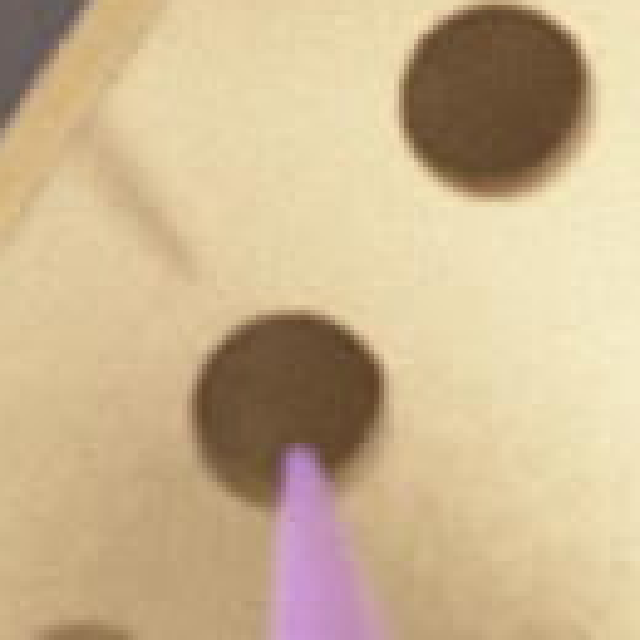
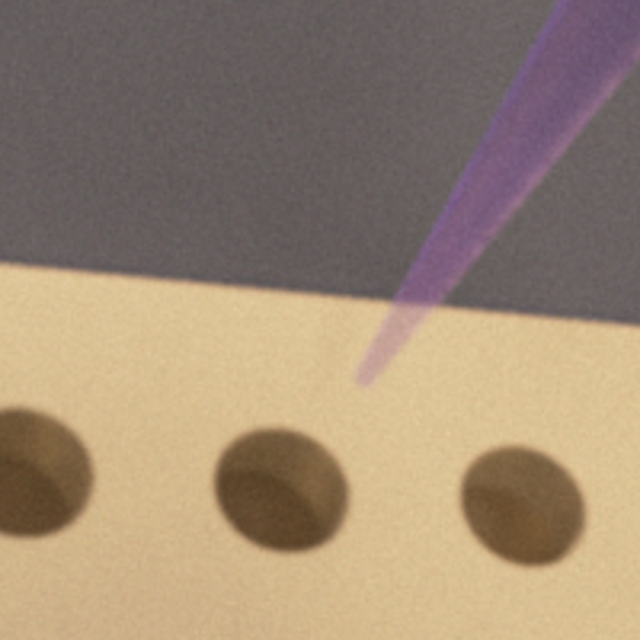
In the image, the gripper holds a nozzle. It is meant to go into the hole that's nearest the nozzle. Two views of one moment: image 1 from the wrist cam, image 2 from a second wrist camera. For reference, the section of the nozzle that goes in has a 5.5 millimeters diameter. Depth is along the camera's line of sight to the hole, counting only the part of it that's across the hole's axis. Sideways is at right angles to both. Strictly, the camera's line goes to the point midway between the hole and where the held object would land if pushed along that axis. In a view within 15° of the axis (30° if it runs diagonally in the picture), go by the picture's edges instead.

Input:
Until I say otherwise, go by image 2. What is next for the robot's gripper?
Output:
It's lined up and straight, so guide it straight in.
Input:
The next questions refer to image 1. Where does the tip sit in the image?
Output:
(301, 463)
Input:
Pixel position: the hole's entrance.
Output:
(290, 411)
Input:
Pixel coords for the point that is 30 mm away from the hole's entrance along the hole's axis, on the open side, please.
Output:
(315, 585)
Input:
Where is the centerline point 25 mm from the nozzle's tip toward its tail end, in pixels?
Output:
(326, 626)
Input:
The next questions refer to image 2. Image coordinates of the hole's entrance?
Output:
(282, 489)
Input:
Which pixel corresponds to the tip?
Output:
(363, 379)
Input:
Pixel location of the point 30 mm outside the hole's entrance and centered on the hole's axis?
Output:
(449, 239)
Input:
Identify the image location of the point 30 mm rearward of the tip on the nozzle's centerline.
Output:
(551, 100)
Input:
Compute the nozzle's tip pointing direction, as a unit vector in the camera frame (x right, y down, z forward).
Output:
[-0.45, 0.54, 0.72]
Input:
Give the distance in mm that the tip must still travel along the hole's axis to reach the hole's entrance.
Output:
13.5 mm
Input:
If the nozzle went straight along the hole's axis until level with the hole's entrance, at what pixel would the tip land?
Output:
(292, 484)
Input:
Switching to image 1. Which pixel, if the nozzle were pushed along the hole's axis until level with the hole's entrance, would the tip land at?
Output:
(291, 392)
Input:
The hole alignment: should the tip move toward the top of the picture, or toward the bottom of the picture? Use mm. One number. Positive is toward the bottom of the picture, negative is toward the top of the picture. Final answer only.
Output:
0.8
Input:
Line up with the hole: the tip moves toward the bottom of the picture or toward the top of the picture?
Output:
Down
